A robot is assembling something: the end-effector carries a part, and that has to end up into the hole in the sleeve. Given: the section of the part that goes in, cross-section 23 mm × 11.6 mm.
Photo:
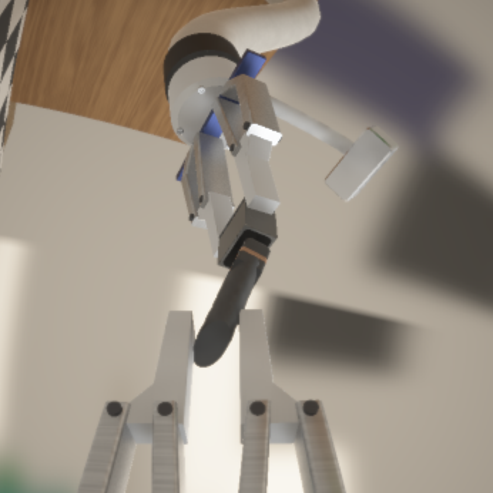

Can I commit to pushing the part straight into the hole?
No. Swing the part's tail end 14° right and 10° away from the camera, pivoting on its tip. Twist it 5° clockwise, as seen from its tail end. Move the part 1.9 mm left and 6.6 mm away from the camera. Then push it straight in.
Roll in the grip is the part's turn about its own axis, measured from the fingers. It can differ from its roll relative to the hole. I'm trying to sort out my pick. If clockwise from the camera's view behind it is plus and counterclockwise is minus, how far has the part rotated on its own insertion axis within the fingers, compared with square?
24°
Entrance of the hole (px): (246, 252)
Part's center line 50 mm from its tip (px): (216, 332)
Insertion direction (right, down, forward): [0.03, -0.78, 0.62]
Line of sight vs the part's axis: 35°
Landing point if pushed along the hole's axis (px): (250, 241)
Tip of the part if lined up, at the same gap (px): (246, 268)
